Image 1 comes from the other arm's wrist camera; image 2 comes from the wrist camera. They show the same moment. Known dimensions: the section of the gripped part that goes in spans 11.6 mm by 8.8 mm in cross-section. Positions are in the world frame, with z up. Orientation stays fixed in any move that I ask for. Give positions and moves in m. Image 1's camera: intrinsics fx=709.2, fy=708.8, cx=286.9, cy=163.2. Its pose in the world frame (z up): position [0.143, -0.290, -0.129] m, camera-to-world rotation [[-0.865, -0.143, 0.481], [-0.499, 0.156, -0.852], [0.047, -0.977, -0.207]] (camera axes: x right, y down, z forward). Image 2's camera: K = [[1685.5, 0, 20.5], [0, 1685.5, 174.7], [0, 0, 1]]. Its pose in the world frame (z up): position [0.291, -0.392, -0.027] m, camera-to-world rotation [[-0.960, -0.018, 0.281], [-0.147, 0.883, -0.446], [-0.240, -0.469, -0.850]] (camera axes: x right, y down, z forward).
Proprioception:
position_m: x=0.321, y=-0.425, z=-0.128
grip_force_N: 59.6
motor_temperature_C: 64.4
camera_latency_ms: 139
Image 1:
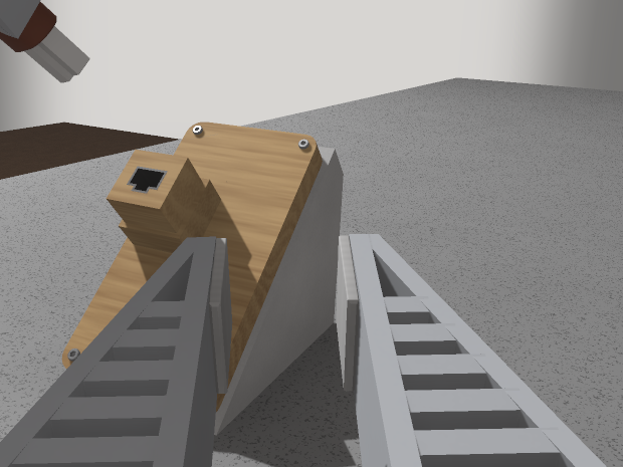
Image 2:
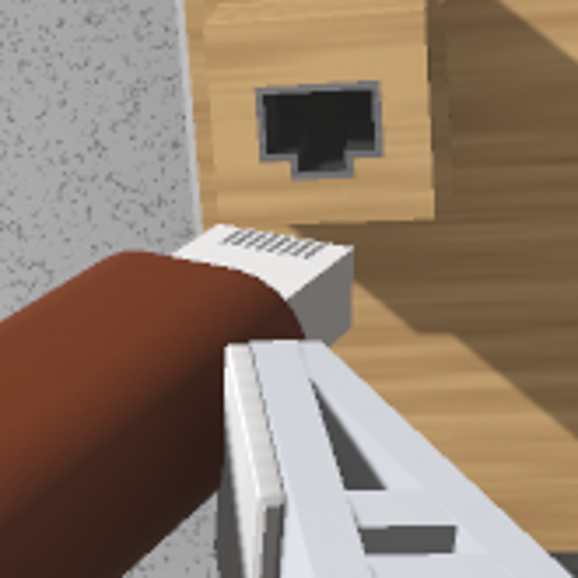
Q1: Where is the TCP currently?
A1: x=0.321, y=-0.425, z=-0.128

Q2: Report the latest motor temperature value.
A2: 64.4 C

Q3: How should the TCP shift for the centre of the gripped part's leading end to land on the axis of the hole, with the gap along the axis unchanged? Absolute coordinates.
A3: x=0.322, y=-0.425, z=-0.128
